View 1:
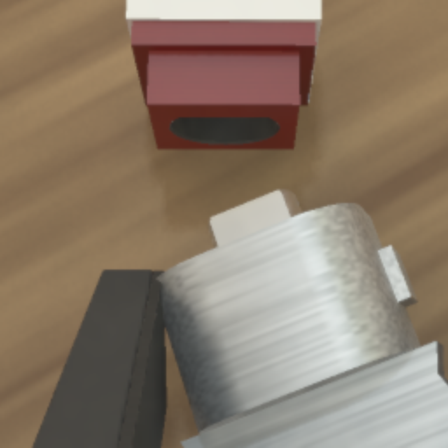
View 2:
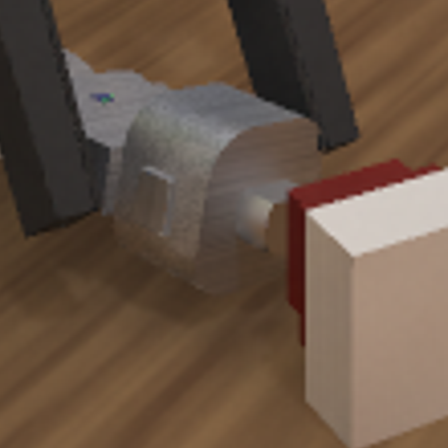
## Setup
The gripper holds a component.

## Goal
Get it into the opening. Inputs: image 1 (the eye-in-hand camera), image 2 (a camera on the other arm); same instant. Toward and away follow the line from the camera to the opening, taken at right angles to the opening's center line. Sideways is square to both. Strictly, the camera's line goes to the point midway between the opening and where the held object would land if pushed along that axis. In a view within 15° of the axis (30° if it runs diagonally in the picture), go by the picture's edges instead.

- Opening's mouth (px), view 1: [224, 128]
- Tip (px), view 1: [250, 207]
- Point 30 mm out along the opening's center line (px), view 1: [221, 373]
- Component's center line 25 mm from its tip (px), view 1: [319, 403]
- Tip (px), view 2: [290, 219]
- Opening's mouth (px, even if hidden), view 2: [342, 229]
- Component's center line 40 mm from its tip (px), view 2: [108, 133]
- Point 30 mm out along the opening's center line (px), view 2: [246, 140]
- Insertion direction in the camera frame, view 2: [0.47, 0.26, -0.84]
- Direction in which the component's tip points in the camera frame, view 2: [0.74, 0.19, -0.65]
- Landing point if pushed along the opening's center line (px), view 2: [322, 250]
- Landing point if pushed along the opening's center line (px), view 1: [250, 134]

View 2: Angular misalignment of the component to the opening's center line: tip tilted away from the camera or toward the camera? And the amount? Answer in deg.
Away, 12 degrees

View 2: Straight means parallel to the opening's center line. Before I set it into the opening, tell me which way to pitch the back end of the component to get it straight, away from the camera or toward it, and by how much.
Away from the camera by 12°

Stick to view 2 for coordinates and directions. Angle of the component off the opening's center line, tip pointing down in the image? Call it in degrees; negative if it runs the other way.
-15

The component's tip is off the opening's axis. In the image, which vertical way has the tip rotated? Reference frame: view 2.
Up

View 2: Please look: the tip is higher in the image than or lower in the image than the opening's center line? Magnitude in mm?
Lower, 4.1 mm

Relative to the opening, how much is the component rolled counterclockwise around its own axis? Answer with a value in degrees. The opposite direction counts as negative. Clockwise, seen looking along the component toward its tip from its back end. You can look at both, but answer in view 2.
14

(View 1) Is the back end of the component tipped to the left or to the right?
right
